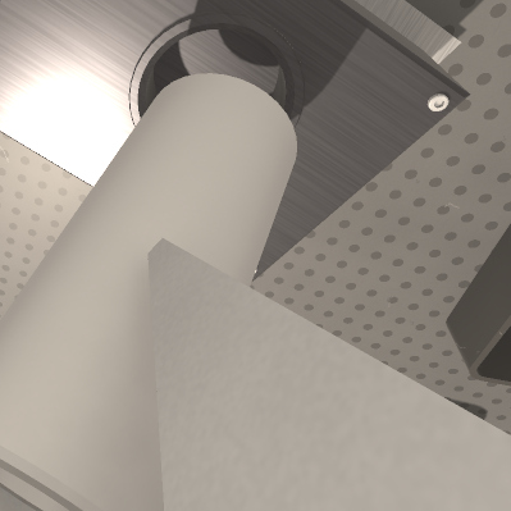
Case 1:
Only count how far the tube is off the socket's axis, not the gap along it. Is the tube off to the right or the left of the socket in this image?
The right

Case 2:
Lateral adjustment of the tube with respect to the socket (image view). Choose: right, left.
Left

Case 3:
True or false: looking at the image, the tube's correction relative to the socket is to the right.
False

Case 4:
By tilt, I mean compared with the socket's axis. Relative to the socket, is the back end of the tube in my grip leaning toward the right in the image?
No

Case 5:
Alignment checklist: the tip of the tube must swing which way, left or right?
left

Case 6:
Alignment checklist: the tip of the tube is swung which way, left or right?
right

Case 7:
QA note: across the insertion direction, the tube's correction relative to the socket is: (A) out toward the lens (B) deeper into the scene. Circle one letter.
A

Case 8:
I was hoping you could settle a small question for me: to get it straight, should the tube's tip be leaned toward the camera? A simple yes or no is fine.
No

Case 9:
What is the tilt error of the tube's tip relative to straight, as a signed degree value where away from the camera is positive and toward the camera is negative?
-12°

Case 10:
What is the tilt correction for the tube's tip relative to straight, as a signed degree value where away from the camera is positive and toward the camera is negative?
+12°
